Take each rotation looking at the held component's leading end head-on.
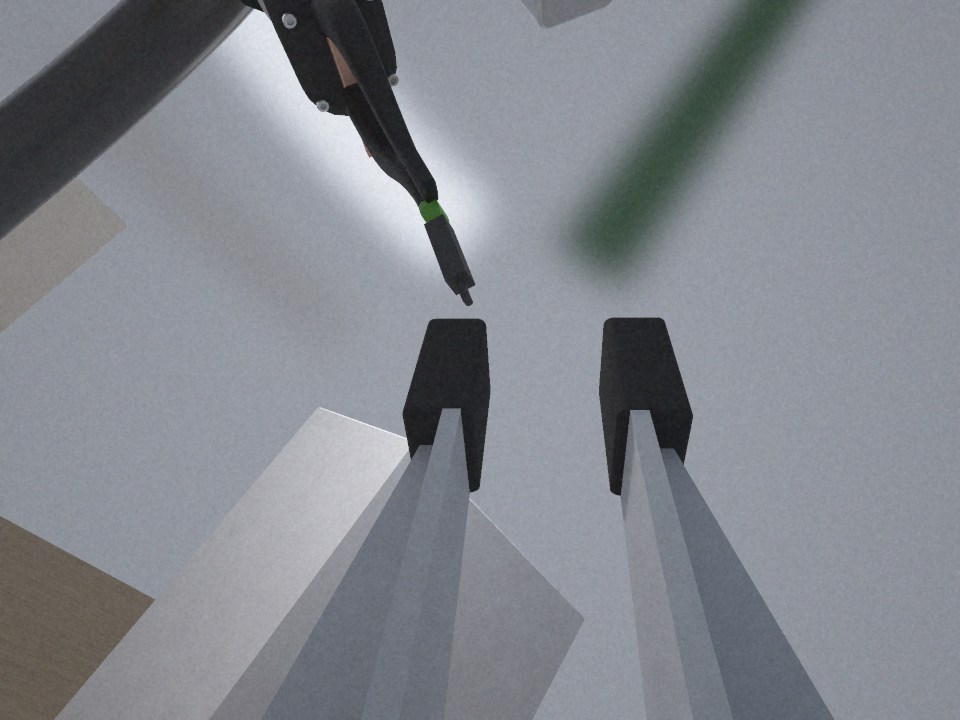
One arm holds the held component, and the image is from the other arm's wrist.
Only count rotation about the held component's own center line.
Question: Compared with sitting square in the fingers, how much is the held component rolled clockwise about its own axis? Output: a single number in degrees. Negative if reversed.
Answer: -16
